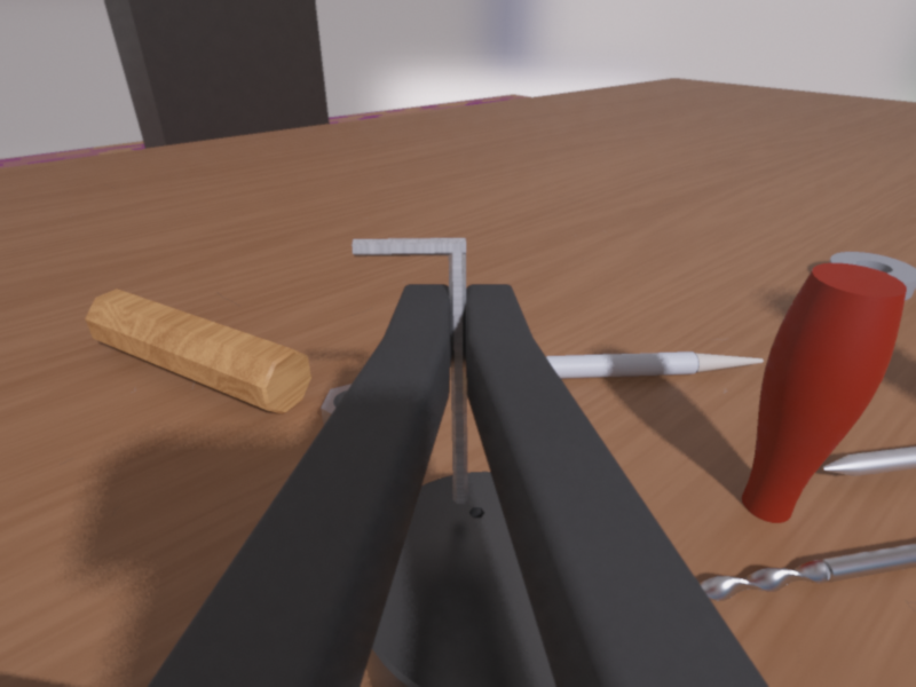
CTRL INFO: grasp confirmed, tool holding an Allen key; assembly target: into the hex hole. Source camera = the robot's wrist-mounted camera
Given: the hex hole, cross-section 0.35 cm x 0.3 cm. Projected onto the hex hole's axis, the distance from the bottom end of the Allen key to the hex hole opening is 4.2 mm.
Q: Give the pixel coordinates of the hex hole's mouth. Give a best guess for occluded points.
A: [476, 512]

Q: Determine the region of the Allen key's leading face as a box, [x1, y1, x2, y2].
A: [453, 496, 467, 504]

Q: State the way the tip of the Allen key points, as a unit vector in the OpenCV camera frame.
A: [0.01, 0.95, 0.31]

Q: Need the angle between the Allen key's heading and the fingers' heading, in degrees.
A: 104

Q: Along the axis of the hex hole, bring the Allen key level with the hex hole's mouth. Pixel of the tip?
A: [460, 514]

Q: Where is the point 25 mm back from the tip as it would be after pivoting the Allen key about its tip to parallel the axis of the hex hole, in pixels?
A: [460, 404]

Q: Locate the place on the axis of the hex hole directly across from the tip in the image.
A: [477, 498]

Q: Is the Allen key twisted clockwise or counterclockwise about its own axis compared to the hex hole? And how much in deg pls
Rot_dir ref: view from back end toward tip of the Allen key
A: 0°

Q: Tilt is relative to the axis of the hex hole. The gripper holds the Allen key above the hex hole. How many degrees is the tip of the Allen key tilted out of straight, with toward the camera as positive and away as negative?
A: +13°

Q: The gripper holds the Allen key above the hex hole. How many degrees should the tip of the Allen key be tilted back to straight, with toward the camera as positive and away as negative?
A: -13°

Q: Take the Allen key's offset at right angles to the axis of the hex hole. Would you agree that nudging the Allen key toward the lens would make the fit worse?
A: Yes

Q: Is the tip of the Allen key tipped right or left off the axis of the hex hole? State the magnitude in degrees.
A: 1° right

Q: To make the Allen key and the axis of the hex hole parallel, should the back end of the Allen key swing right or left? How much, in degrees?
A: 1° right
